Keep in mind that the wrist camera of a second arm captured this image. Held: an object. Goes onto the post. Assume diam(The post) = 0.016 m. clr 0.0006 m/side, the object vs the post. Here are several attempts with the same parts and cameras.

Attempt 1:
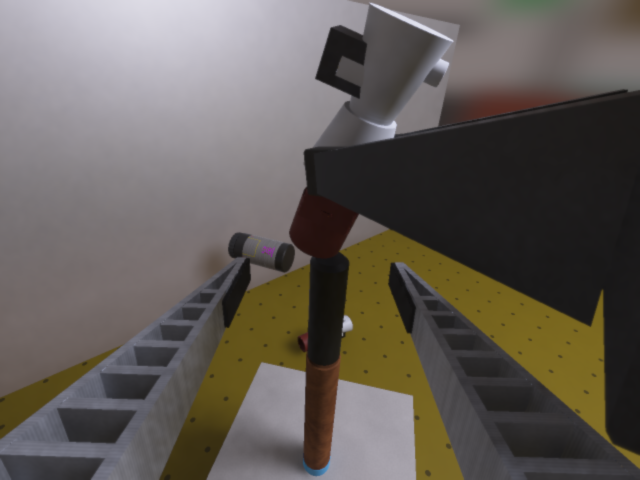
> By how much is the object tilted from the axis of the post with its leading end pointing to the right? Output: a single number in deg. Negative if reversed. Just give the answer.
-17
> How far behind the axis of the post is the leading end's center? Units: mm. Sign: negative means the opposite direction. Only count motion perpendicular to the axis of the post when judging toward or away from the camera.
4.6
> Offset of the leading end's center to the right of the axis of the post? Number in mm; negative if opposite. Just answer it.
-6.4
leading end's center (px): (315, 238)
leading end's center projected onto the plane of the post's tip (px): (314, 250)
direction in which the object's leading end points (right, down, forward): [-0.32, 0.70, 0.63]

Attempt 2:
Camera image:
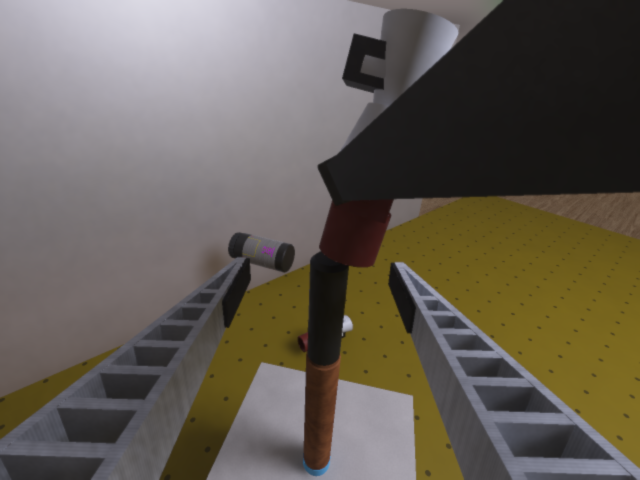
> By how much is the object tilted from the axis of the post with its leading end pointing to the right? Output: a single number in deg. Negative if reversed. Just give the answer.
-12
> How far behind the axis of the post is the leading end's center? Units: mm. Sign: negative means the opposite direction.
-4.1
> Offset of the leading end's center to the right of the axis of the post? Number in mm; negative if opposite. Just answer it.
6.3
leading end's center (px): (346, 254)
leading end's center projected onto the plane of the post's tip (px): (345, 264)
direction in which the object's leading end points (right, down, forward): [-0.26, 0.91, 0.33]

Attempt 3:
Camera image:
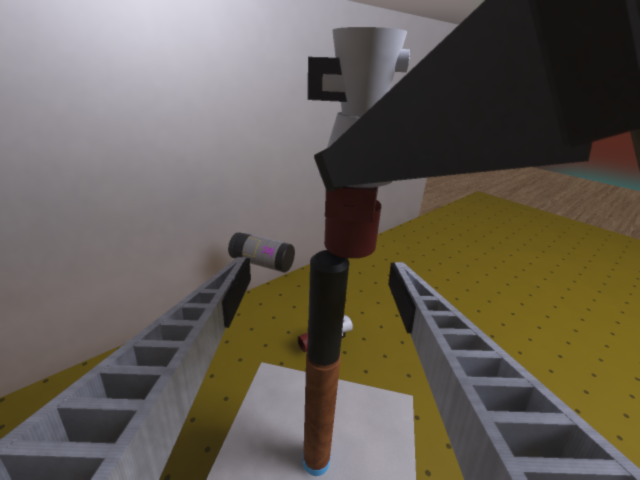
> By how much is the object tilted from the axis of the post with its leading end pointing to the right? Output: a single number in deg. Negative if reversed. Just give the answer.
1
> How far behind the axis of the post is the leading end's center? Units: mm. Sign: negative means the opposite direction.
10.8
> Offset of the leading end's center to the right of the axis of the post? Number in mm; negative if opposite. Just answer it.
7.7
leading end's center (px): (349, 245)
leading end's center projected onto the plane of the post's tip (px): (349, 245)
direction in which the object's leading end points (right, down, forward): [-0.03, 0.87, 0.49]

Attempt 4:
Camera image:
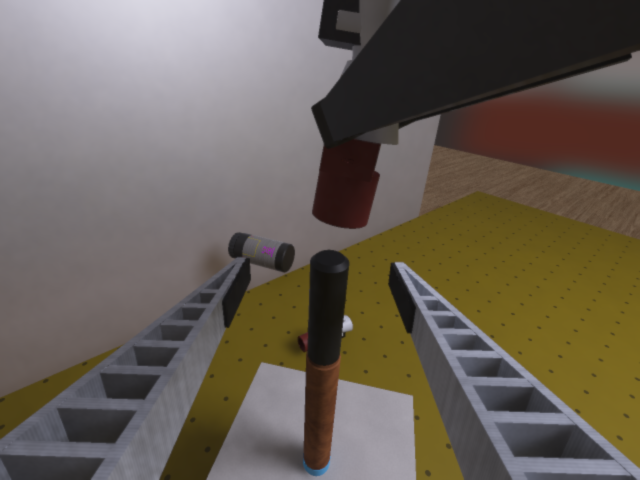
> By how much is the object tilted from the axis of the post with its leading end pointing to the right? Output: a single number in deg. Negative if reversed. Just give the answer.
-8
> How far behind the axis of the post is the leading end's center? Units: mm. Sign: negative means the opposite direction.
4.9
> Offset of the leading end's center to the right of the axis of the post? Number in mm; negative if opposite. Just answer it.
2.6
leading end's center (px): (339, 217)
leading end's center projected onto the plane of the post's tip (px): (336, 251)
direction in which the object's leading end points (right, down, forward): [-0.18, 0.90, 0.40]

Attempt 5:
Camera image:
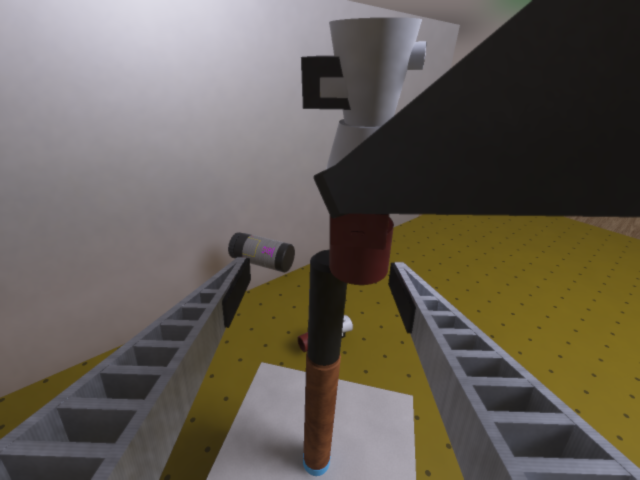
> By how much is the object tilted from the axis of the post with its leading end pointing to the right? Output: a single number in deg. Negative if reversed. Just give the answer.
3
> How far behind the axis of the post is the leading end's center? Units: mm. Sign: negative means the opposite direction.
-6.1
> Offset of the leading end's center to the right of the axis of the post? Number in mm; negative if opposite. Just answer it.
11.4
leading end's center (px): (358, 267)
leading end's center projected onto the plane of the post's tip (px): (358, 268)
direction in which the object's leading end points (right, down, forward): [0.01, 0.85, 0.52]

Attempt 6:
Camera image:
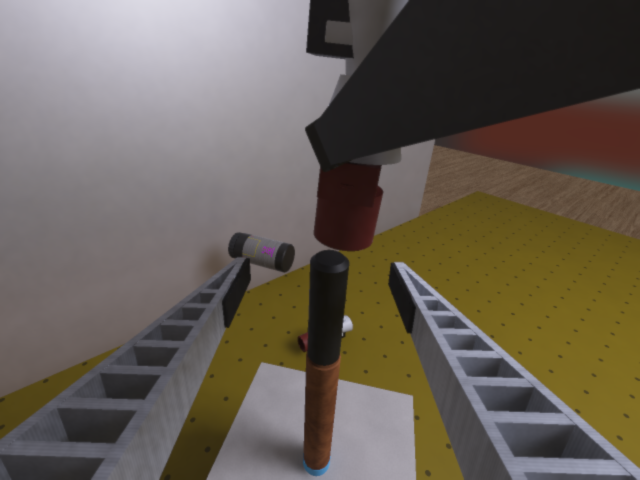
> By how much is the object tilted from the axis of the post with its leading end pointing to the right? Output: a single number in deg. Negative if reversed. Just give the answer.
-4
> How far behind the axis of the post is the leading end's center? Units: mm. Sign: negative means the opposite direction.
-3.8
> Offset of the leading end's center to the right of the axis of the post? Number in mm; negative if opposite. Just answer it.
4.3
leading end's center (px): (342, 236)
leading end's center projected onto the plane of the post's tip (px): (340, 263)
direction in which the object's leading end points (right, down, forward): [-0.11, 0.87, 0.47]

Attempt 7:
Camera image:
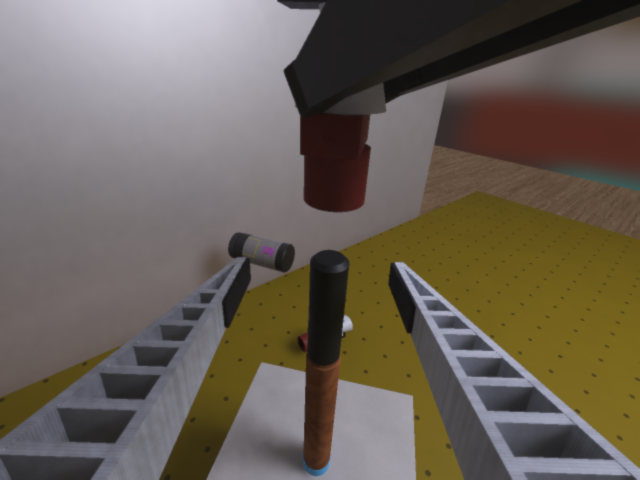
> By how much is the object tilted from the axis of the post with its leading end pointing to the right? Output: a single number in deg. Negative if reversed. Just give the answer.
0
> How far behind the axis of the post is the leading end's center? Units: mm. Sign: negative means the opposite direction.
0.0
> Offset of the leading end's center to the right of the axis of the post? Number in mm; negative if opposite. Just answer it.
0.0
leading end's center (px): (333, 200)
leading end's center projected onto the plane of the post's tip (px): (330, 257)
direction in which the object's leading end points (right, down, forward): [-0.04, 0.87, 0.49]

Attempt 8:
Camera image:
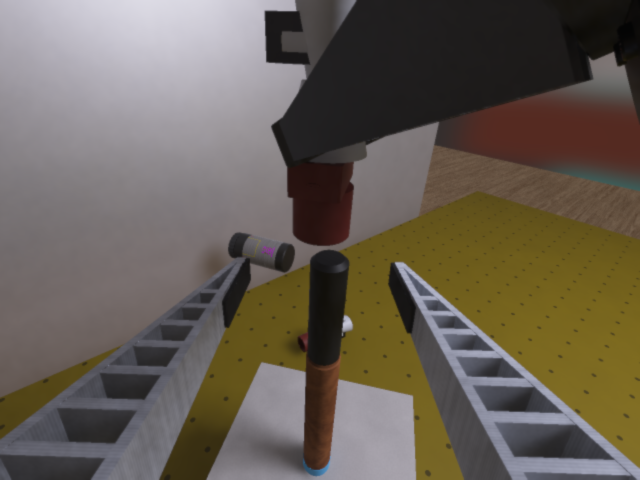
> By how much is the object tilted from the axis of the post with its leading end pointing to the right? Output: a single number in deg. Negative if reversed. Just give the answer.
0
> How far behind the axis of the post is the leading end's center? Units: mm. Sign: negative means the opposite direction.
1.6
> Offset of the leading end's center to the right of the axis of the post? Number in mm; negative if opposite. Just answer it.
-4.2
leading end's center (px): (320, 232)
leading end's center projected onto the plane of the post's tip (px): (319, 254)
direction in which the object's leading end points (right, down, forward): [-0.04, 0.88, 0.48]
